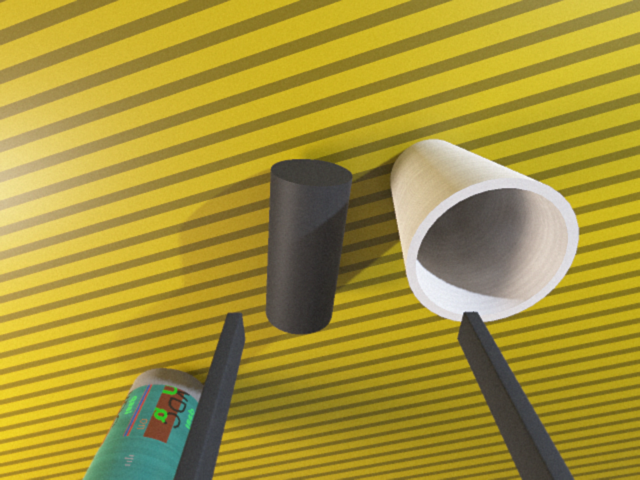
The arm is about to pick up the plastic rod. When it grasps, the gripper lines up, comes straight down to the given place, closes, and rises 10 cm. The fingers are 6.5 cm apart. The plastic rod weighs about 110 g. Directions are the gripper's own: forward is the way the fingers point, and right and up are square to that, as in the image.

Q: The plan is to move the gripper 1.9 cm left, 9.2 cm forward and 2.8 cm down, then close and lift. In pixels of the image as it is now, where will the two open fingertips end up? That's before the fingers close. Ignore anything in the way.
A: (244, 250) and (361, 250)

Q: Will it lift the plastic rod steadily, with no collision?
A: Yes
